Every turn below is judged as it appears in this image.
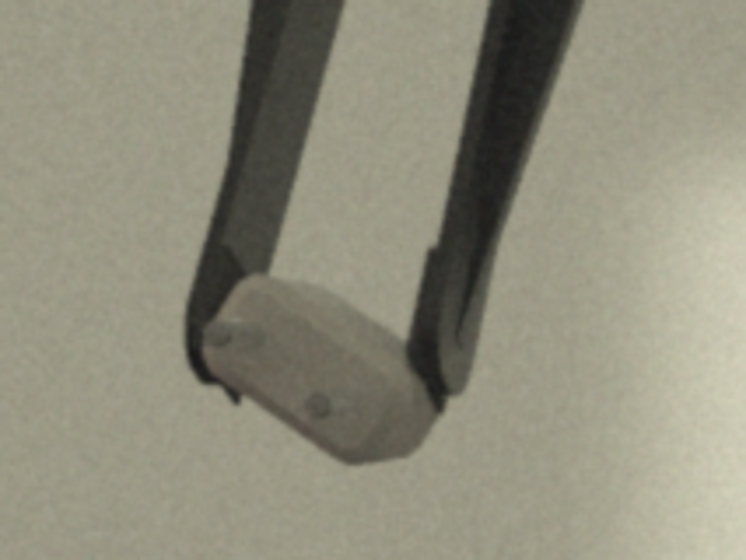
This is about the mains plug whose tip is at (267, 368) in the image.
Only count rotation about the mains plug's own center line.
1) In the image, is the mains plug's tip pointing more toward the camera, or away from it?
toward

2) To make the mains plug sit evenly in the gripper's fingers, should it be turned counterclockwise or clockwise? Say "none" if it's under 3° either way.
counterclockwise

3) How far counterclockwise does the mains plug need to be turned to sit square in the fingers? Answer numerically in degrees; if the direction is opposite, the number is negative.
31.1
